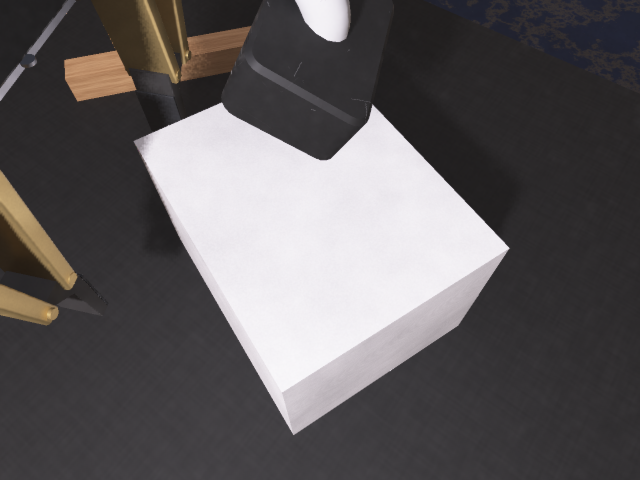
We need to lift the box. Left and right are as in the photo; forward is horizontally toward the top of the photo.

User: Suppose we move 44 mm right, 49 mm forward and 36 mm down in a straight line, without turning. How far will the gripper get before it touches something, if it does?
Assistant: About 53 mm
